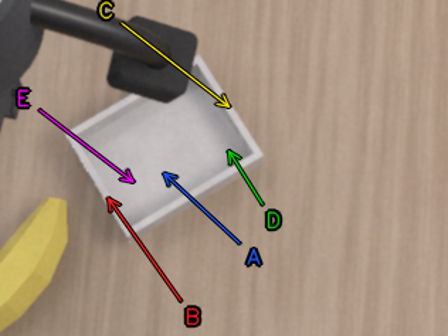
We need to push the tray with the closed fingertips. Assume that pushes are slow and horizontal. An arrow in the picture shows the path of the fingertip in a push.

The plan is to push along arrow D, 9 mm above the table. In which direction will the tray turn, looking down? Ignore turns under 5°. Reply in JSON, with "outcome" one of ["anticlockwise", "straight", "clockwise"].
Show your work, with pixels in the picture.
The push goes from [262, 204] to [229, 151].
In the picture, it goes mostly up.
The center of mass is at [164, 149].
The push's line passes right of the center of mass.
Pushing up, right of the center of mass, turns it counterclockwise.
Answer: {"outcome": "anticlockwise"}
